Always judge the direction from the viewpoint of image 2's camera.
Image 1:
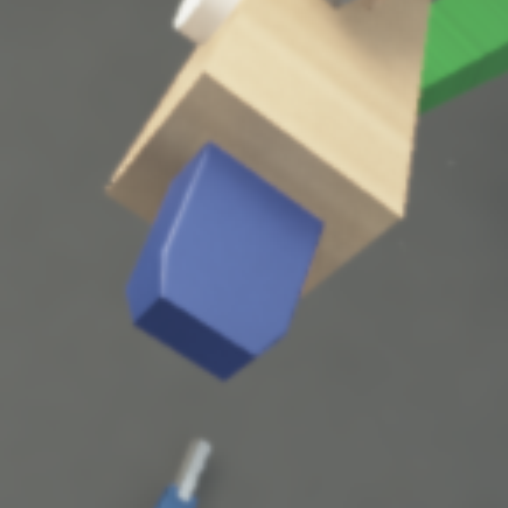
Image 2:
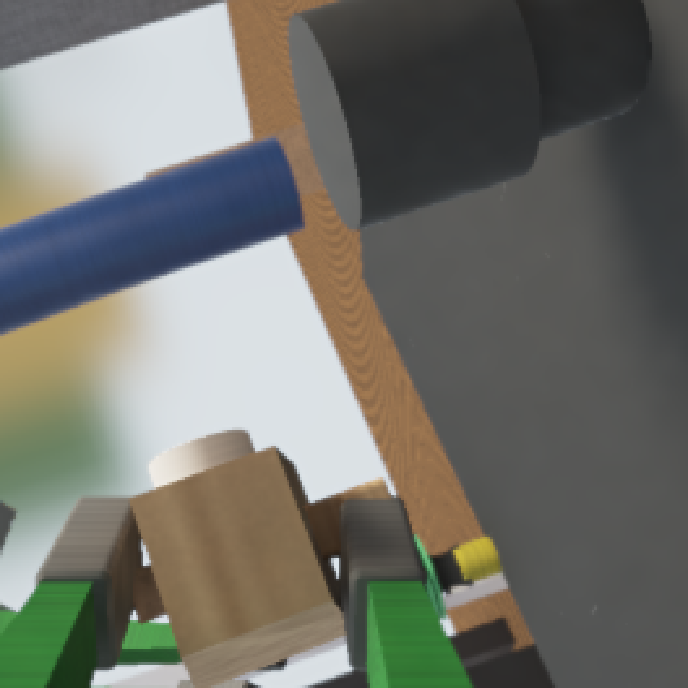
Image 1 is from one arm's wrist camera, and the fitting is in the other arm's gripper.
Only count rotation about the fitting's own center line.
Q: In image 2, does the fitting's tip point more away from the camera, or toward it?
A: away
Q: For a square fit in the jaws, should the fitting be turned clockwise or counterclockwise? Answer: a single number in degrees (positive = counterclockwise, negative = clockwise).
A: -20
